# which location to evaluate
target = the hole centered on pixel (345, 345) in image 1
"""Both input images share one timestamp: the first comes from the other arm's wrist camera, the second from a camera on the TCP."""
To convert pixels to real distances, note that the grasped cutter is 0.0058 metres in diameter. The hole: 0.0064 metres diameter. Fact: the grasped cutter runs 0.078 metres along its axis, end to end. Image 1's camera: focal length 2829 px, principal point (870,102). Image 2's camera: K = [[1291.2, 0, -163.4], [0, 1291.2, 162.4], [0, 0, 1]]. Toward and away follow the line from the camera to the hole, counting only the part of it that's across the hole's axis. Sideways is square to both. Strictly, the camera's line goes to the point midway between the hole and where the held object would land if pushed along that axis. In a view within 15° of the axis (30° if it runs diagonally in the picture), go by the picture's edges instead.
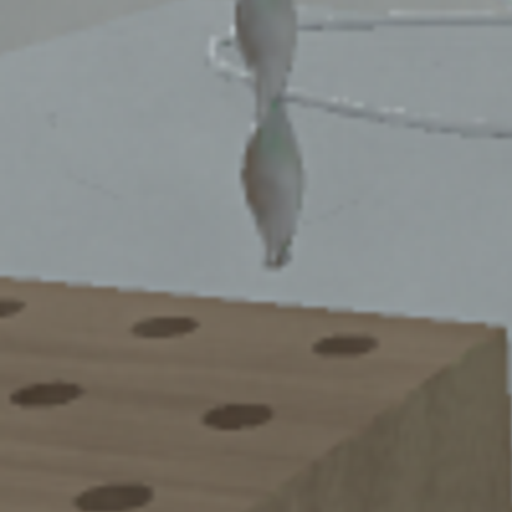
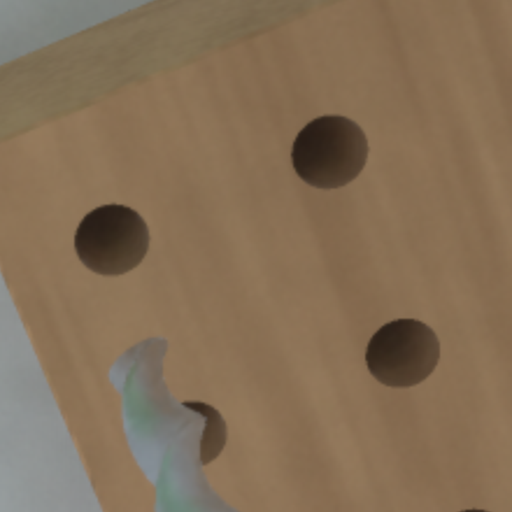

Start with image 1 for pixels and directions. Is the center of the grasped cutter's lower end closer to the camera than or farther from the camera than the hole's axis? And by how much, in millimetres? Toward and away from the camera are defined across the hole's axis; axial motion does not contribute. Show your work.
Image 1: leading end at (276,262), hole at (345,345)
Image 2: leading end at (138,360), hole at (112,240)
Let g be the gap along the axis, d the offset away from image 1's camera, and s the offset to the right in image 1
s ≈ -5.9 mm
In image 1 it looks 8.4 mm out along the axis: 0.95 g + 0.32 d = 8.4
In image 2 it looks -3.6 mm across the axis (right is positive): -0.95 d - 0.33 s = -3.6
Solving: g = 6.9 mm, d = 5.8 mm
Final answer: 5.8 mm farther

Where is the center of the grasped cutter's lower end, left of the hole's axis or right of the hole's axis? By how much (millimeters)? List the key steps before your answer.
Leading end at (276,262), hole at (345,345)
Gap along the axis ≈ 6.9 mm
Pushed straight in, it lands at (281,330)
Its miss has a component of 63.2 px left
Scale that way ≈ 10.78 px/mm
Offset = 63.2 / 10.78 = 5.9 mm
Final answer: 5.9 mm left

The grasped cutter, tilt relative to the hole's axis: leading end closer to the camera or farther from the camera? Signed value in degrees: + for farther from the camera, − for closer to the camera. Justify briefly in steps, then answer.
If it were straight, the grasped cutter would be seen about 73° from end-on
It's seen about 76° from end-on
Its tail end leans 76 - 73 = 3° farther from the camera, so its leading end points closer to the camera
Final answer: -3

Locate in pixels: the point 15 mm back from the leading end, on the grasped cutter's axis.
(269,107)

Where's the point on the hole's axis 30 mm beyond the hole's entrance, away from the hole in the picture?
(326,34)

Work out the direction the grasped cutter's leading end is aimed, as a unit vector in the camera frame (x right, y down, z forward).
[0.00, 0.98, 0.19]

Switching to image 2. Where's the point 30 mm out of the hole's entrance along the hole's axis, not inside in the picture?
(200,372)

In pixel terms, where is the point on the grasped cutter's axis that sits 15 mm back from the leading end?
(171,443)

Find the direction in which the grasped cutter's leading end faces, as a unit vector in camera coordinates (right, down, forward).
[0.07, -0.25, 0.97]

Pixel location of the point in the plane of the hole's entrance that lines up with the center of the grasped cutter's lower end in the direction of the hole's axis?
(122,331)
